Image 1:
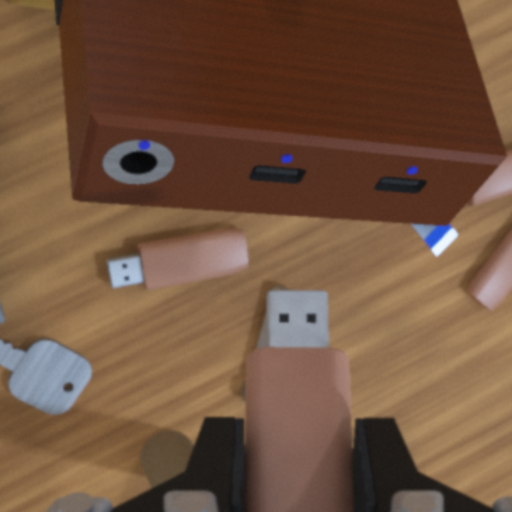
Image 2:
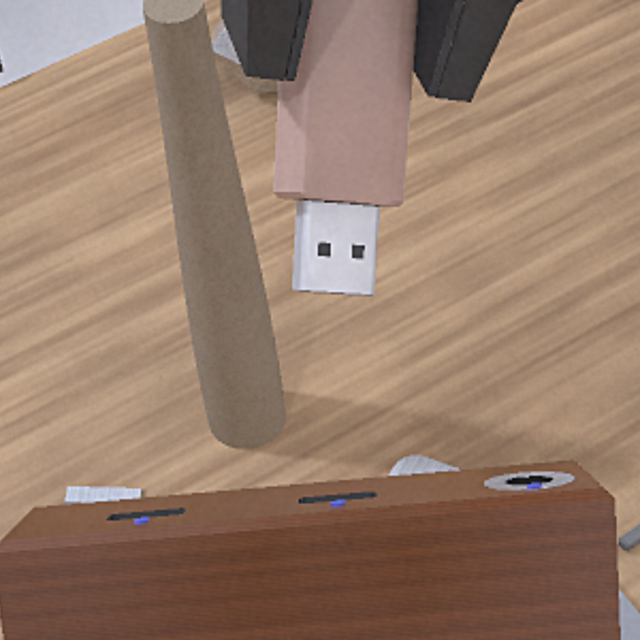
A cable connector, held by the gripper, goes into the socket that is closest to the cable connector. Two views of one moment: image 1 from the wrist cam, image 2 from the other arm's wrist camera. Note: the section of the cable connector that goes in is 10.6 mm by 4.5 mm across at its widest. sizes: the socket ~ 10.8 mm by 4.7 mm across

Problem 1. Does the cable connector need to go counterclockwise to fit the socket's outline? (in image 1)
No
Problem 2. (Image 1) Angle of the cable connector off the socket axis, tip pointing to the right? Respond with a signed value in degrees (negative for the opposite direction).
9
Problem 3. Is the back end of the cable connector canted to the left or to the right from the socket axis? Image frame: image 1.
Left
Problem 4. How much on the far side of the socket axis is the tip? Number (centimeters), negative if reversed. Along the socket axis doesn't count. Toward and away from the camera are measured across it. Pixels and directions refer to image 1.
-0.3
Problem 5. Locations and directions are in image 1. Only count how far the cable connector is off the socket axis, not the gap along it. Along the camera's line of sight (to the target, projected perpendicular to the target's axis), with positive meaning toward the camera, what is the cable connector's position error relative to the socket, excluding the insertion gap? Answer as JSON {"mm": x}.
{"mm": 3}
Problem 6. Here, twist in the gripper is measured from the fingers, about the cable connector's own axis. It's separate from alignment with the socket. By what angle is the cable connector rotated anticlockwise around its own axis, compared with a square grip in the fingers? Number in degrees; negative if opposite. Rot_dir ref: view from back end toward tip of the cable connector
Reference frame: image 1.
0
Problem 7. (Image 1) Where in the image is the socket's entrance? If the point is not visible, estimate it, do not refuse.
(277, 174)
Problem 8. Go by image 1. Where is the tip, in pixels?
(297, 295)
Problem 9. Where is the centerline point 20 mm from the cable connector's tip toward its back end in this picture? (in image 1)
(298, 401)
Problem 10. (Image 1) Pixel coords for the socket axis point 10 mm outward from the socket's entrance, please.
(285, 218)
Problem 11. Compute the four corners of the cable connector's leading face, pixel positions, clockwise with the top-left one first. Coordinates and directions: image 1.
(266, 289), (327, 289), (326, 302), (266, 301)
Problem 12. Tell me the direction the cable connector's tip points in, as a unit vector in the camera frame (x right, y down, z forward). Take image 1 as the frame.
[-0.01, -0.91, 0.41]
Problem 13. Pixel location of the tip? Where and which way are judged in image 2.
(332, 293)
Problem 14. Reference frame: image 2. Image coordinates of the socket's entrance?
(337, 497)
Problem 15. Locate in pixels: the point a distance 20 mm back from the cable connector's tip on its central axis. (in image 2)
(342, 136)
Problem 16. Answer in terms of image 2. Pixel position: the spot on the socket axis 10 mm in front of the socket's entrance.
(331, 426)
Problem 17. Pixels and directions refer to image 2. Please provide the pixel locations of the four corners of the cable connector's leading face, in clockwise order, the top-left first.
(289, 290), (364, 295), (376, 296), (300, 292)
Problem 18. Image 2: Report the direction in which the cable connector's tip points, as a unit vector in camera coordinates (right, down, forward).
[-0.06, 0.98, 0.21]
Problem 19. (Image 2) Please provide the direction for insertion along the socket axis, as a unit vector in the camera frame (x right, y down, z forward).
[0.09, 0.97, 0.25]
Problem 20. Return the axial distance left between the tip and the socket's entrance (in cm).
2.8 cm
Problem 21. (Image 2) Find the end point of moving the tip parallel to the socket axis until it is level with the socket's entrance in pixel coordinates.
(350, 499)
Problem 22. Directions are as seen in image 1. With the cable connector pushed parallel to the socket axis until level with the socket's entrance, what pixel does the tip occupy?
(272, 166)
